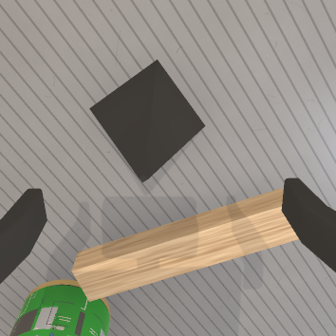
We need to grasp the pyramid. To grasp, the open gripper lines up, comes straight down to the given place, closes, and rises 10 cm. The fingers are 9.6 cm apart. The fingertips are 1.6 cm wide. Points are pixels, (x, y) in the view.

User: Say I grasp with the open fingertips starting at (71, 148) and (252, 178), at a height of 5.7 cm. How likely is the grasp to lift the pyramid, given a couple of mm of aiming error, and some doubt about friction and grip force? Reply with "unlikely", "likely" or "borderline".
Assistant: borderline
